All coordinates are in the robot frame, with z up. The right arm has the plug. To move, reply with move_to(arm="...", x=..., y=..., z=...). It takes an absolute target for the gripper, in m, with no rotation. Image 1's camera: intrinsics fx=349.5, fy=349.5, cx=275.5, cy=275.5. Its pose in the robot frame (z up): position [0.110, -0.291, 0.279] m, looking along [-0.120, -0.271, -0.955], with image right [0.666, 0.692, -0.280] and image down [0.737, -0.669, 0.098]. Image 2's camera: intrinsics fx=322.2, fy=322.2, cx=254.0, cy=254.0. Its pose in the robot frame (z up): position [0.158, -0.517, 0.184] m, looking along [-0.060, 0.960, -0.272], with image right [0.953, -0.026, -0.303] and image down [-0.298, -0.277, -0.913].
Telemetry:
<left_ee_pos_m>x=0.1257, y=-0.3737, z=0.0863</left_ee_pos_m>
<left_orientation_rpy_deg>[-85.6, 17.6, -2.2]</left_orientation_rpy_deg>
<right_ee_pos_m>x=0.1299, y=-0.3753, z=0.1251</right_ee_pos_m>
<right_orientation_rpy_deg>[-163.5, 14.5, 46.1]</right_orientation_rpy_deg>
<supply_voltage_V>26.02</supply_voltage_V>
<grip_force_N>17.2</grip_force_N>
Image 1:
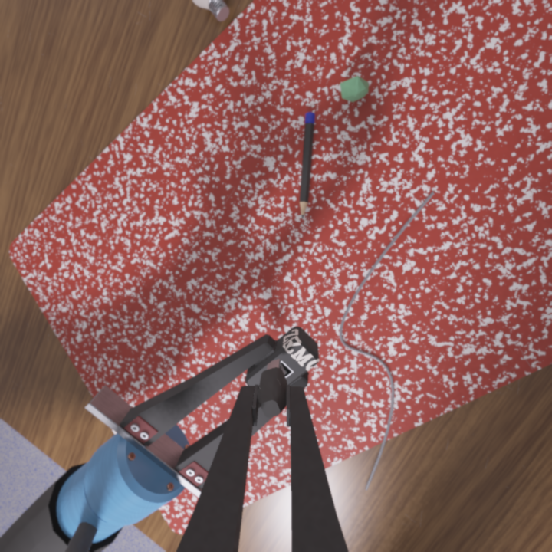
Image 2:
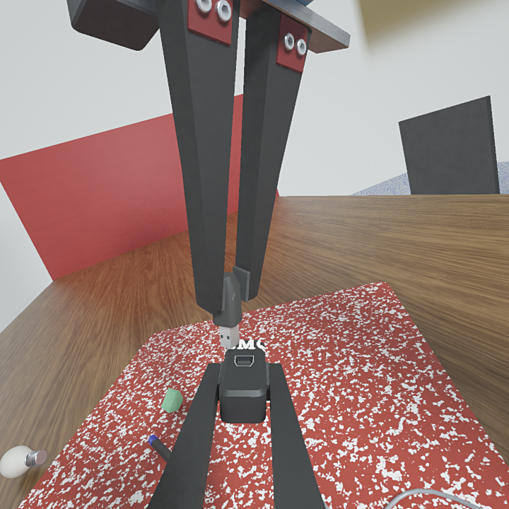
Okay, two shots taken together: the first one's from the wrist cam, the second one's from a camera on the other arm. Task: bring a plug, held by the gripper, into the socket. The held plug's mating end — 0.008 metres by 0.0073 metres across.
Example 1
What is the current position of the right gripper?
x=0.1299, y=-0.3753, z=0.1251
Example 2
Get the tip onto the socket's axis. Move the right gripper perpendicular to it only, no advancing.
move_to(arm="right", x=0.1368, y=-0.3785, z=0.1229)
